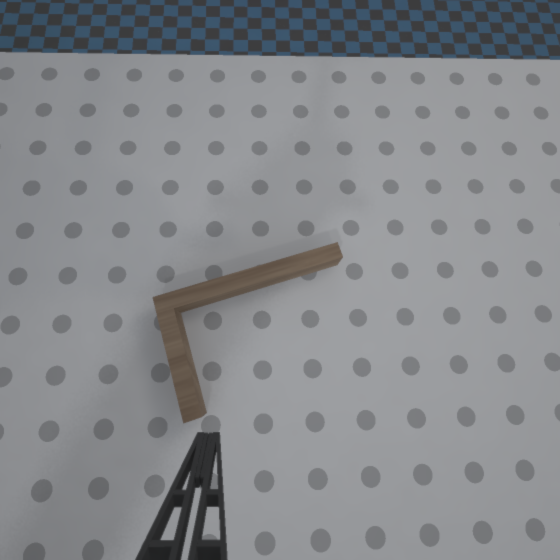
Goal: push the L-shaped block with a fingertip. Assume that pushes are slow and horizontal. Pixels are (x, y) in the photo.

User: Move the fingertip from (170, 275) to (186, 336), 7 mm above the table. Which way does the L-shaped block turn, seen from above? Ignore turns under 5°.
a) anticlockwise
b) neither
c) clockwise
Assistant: a
